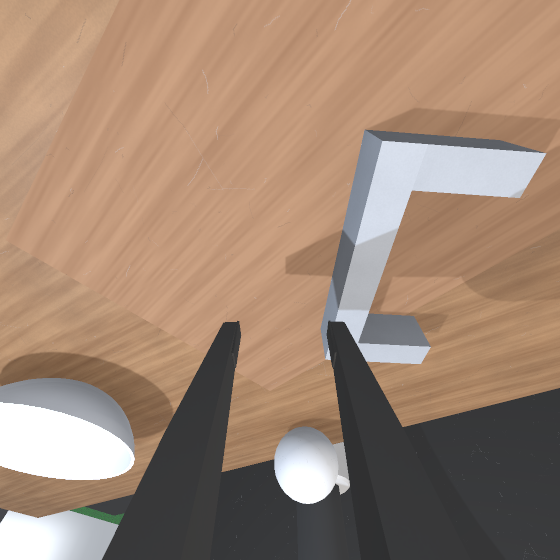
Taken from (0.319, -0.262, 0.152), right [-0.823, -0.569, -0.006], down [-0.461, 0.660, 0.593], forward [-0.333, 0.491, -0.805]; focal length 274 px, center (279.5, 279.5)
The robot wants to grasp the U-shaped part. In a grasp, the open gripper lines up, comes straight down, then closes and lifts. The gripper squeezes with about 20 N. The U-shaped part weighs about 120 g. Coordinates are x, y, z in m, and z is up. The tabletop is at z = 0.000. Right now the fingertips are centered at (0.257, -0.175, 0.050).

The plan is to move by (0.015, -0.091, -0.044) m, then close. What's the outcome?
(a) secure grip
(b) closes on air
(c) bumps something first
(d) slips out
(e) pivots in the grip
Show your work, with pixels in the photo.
Open fingertips: (319, 139) and (416, 137)
Their height above the table: 0.006 m
Way in: a finger hits the U-shaped part at (439, 144).
Answer: c

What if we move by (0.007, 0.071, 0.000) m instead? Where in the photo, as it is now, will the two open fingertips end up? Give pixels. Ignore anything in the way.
(175, 386) and (246, 385)

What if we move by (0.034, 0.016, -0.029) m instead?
(184, 285) and (260, 284)
